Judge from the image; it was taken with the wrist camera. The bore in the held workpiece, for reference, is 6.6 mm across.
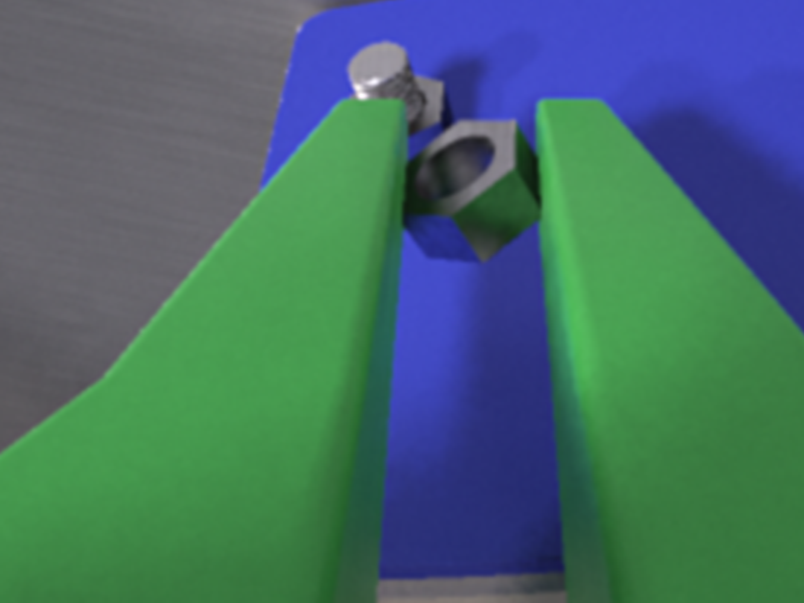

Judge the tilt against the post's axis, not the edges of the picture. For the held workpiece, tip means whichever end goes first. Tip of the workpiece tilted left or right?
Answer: Right

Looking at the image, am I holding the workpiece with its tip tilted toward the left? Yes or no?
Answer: No

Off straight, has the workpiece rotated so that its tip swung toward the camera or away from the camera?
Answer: Toward the camera

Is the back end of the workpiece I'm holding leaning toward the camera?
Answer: No.

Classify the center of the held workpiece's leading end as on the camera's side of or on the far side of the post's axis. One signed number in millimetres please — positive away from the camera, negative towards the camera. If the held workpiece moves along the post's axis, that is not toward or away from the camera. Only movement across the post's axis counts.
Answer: -26

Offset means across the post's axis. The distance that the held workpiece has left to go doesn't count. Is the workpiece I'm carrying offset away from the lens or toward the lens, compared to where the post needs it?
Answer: It's offset toward the lens.

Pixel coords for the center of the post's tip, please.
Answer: [377, 61]

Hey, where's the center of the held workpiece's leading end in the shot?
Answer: [487, 215]

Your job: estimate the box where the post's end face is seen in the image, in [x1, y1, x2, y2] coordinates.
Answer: [347, 41, 406, 82]

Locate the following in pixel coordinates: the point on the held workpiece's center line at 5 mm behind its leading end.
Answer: [455, 167]

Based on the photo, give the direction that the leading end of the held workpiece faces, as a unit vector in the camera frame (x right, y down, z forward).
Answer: [0.47, 0.70, 0.54]

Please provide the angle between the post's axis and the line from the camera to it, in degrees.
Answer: 52

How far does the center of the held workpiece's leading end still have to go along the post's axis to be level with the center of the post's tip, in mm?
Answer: 3 mm

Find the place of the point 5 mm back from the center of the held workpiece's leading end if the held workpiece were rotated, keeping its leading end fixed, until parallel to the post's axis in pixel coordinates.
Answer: [473, 169]

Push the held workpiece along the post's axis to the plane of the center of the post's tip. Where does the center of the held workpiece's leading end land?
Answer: [496, 244]
